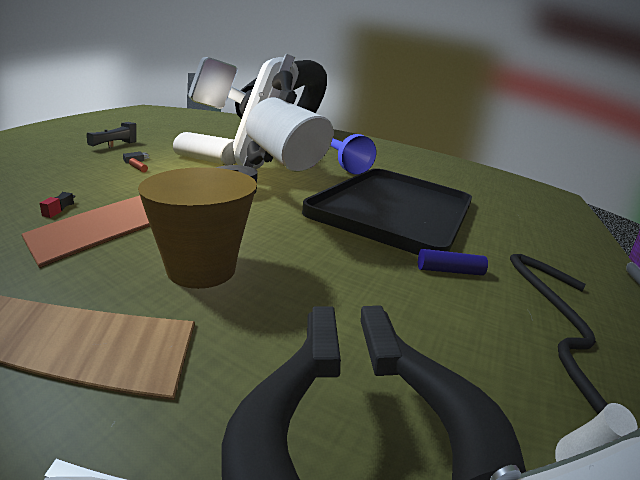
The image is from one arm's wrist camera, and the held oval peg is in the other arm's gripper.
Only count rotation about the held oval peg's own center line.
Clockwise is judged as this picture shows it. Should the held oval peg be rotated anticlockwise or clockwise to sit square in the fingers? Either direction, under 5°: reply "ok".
anticlockwise
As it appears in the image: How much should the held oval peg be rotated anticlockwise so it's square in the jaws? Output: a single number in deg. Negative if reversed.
+22
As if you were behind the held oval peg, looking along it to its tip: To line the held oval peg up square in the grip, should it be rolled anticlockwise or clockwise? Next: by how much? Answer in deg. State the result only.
clockwise, 22°
